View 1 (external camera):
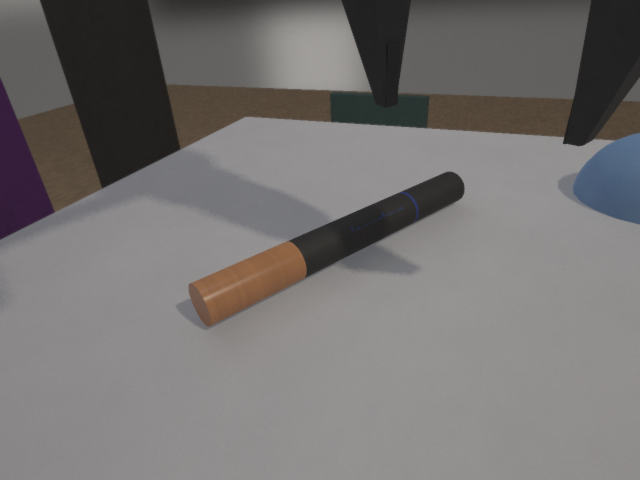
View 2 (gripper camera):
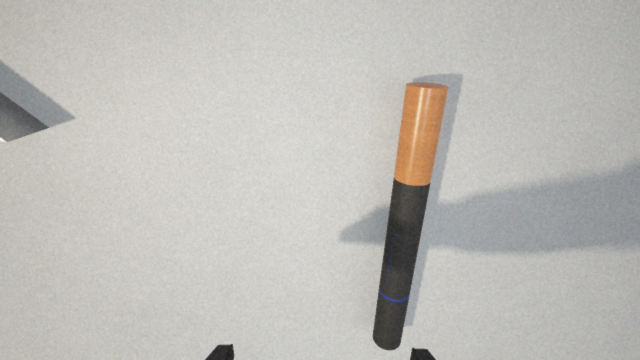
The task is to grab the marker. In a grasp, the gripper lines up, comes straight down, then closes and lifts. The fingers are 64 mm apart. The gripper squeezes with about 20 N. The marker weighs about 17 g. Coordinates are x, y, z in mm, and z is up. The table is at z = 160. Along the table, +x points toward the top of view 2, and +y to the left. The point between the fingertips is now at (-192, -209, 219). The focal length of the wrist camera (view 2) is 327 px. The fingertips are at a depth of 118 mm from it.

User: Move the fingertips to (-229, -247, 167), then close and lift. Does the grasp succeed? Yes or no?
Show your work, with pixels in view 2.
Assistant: Open fingertips: (334, 314) and (451, 316)
Their height above the table: 7 mm
Way in: clear.
The fingers overlap it by 9 mm from their tips.
Width at the pads: 15 mm
Once gripped, the pads press on it head-on.
Weight: about 17 g
Center of mass: (403, 234), 53 mm horizontally from the middle of where it's gripped
The pads can hold that.
Answer: Yes

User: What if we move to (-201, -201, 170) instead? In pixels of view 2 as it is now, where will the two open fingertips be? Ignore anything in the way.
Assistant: (244, 275) and (369, 277)

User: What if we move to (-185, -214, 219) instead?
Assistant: (245, 336) and (426, 340)

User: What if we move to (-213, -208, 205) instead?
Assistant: (246, 354) and (395, 357)

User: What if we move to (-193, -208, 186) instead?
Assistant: (250, 286) and (390, 288)

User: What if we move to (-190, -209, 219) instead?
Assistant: (233, 345) and (411, 348)

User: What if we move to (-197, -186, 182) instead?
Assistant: (207, 286) and (342, 289)
